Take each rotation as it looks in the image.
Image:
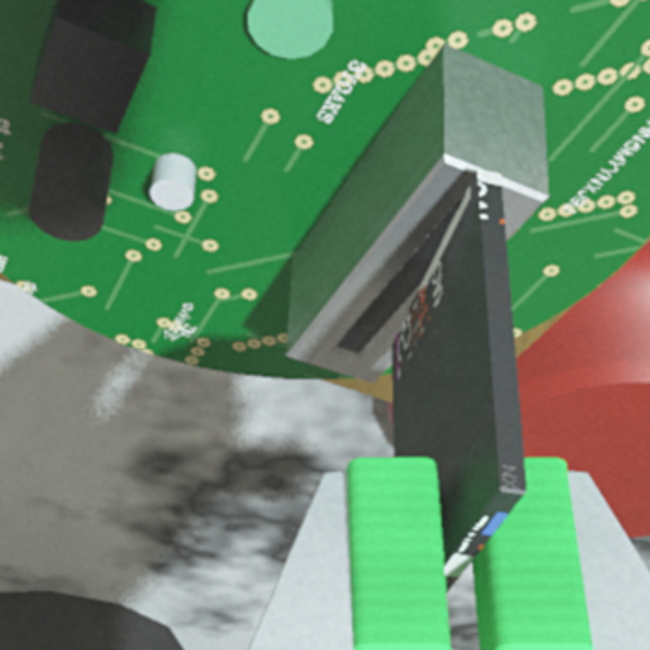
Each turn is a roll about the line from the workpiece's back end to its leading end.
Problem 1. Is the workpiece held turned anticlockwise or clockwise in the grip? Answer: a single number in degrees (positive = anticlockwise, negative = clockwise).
-13
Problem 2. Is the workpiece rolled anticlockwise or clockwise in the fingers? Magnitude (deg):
clockwise, 13°
